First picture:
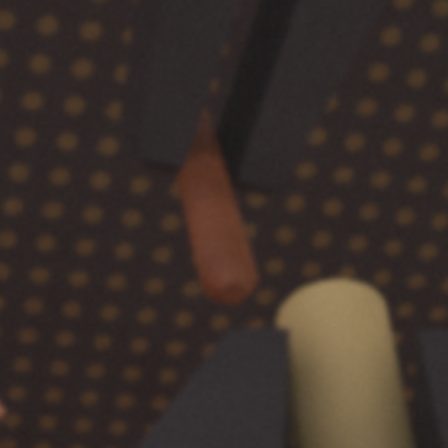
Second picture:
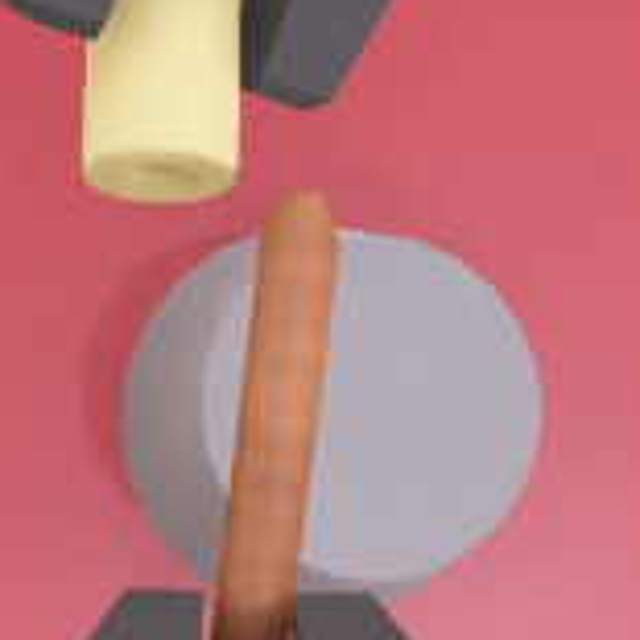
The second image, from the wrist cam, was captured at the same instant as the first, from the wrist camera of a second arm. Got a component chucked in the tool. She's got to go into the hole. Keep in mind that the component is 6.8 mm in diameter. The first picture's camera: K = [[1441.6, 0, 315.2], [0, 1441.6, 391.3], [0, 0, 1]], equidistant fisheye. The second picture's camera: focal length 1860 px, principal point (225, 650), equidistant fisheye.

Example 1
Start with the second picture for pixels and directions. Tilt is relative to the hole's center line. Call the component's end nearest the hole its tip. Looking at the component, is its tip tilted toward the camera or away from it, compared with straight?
toward

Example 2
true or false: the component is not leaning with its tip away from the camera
true

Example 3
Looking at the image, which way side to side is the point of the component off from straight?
Right

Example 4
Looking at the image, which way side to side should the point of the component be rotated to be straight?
Left

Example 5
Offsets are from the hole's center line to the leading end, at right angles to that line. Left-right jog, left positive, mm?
12.4 mm

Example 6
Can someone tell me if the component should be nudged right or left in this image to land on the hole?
It should be nudged left.

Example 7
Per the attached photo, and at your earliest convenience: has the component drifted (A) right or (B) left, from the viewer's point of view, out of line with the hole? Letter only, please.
A
